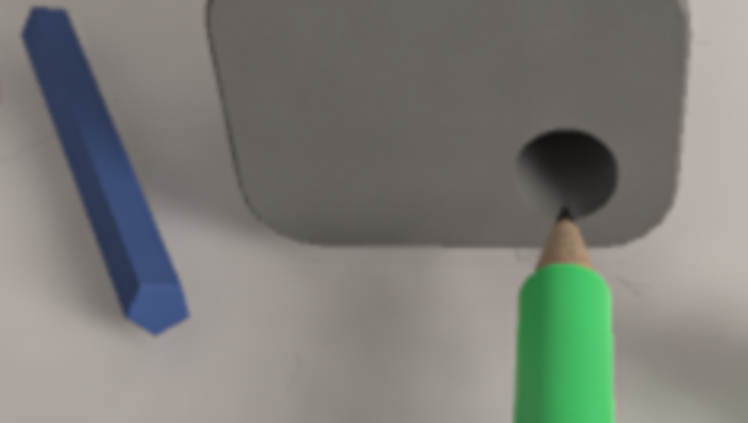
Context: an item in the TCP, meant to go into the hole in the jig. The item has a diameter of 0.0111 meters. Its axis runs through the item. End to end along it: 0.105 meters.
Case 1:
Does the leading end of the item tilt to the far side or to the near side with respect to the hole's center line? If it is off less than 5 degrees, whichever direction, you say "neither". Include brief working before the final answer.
Leading end at [564, 210]
30 mm back along its center line: [563, 372]
If it were straight, that would be at [563, 371]
The difference has a component of 1.4 px to the far side
At about 6.65 px/mm, that's 1.4 / 6.65 = 0.2 mm
Its back end leans asin(0.2 / 30) = 0° that way
So: neither
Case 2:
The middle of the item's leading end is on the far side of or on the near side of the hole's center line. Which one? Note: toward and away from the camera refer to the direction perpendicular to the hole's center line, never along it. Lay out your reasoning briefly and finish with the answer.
Leading end at [564, 210], hole at [565, 175]
Gap along the axis ≈ 9.2 mm
Pushed straight in, it lands at [565, 168]
Its miss has a component of 7.7 px to the near side
Scale that way ≈ 6.6 px/mm
Offset = 7.7 / 6.6 = 1.2 mm
So: Near side
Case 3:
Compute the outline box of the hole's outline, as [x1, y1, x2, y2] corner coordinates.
[512, 128, 618, 219]
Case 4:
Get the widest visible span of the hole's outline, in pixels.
106 px
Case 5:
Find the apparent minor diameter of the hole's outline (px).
91 px
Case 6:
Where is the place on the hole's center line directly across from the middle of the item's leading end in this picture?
[565, 218]
